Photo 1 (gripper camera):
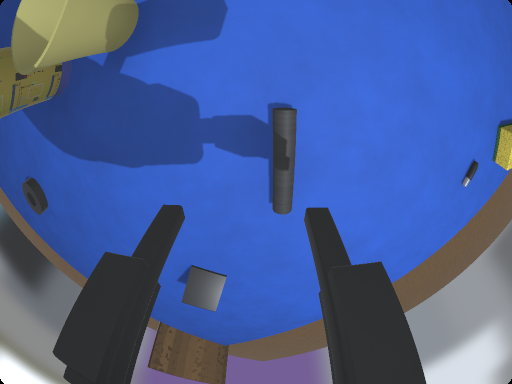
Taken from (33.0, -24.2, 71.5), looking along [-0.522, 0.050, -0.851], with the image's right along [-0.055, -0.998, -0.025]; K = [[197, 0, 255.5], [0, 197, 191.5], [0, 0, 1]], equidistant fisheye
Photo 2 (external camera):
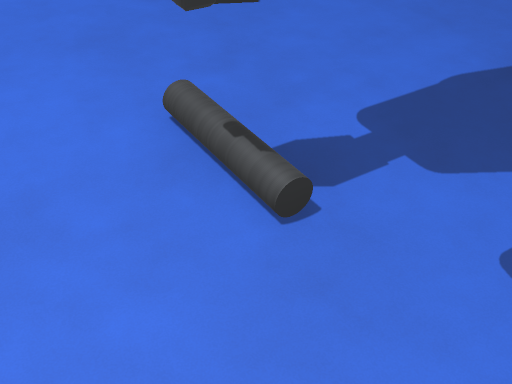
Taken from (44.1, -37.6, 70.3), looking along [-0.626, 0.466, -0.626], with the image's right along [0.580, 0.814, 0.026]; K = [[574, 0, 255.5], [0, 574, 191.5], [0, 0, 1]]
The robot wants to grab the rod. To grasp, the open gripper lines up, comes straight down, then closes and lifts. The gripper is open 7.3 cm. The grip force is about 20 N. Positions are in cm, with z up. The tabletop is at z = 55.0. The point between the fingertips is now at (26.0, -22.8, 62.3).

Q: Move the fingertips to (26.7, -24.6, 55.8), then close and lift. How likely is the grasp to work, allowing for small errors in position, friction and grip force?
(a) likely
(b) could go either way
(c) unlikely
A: b

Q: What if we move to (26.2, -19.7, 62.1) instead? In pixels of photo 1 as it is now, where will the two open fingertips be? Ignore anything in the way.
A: (144, 206) and (252, 210)

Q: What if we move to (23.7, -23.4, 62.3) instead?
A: (201, 237) and (309, 238)

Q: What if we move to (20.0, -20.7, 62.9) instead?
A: (180, 274) and (270, 280)

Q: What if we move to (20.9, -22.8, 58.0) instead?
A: (212, 226) and (291, 227)
